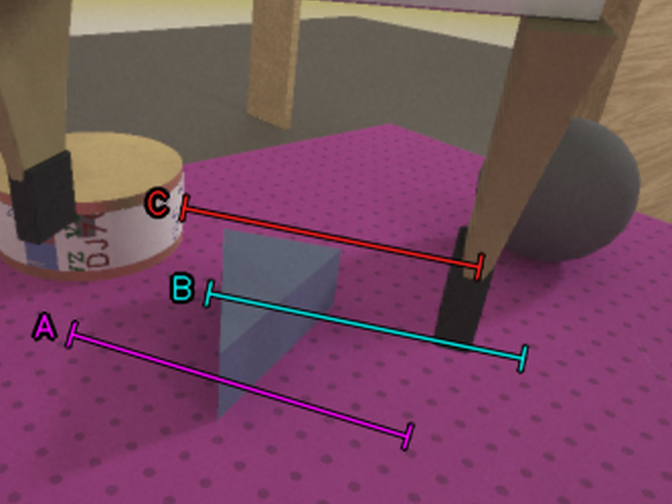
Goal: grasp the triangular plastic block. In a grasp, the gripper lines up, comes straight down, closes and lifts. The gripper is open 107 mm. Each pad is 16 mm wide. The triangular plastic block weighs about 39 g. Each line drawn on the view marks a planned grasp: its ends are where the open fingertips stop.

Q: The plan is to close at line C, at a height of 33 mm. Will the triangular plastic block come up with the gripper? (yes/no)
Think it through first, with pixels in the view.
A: Open fingertips: [184, 208] and [479, 267]
Way in: clear.
Between the pads: nothing. They close 8 mm short of it.
Answer: no
